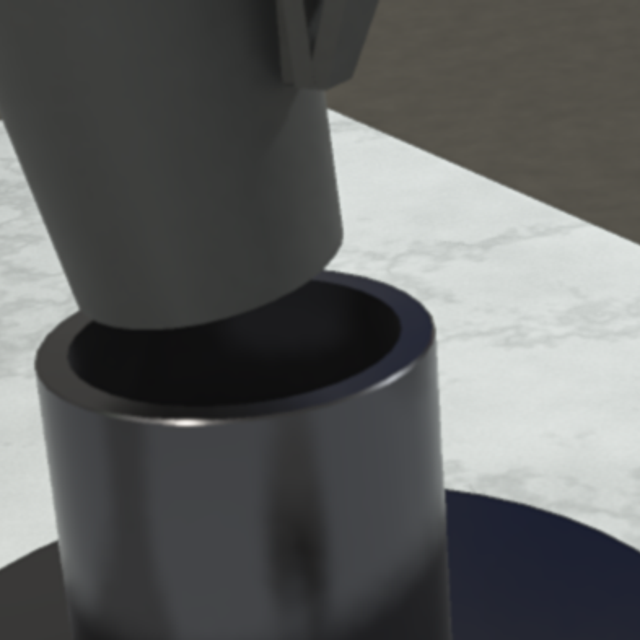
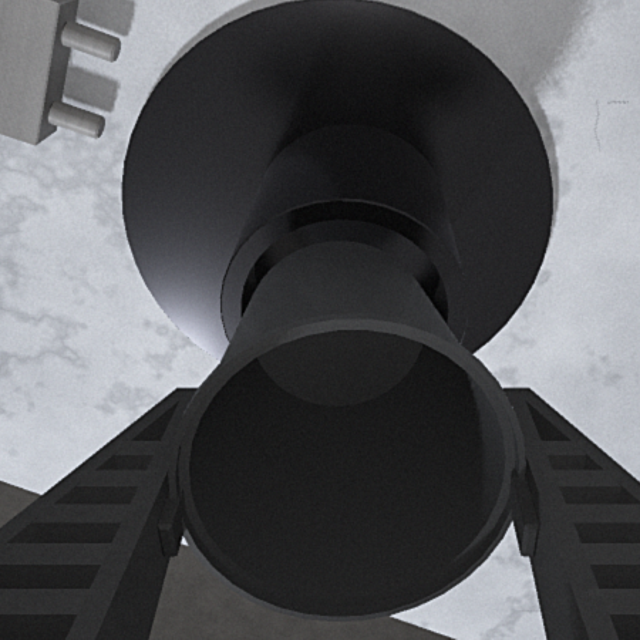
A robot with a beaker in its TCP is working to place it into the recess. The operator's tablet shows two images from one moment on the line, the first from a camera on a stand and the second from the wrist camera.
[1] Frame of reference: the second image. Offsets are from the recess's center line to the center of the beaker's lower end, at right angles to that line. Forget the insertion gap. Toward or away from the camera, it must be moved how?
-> Away from the camera

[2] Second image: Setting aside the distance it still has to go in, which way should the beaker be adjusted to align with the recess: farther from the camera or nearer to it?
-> Farther

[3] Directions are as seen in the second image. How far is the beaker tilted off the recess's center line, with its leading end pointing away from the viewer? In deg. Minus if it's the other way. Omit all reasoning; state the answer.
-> 9

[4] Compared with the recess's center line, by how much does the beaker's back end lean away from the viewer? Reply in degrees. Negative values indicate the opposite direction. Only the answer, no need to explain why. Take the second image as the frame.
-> -9

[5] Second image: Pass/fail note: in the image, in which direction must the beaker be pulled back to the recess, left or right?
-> Right

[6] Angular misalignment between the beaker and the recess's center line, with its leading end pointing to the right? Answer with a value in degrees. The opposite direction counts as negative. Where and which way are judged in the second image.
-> -4

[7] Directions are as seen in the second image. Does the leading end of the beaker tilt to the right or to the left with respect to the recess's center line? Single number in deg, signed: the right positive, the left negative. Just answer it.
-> -4

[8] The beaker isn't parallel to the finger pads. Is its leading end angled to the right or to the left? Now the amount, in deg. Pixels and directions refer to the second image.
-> Left, 4°
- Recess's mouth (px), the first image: [233, 337]
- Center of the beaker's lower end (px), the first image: [208, 261]
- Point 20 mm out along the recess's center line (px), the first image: [221, 208]
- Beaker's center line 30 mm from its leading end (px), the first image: [155, 65]
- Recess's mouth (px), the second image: [344, 314]
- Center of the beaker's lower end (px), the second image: [338, 327]
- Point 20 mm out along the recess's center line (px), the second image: [341, 364]
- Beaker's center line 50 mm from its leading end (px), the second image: [349, 468]
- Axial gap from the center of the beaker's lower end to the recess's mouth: 13.8 mm
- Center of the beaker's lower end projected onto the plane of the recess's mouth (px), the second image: [341, 295]
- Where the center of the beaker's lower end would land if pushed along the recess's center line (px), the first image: [216, 350]
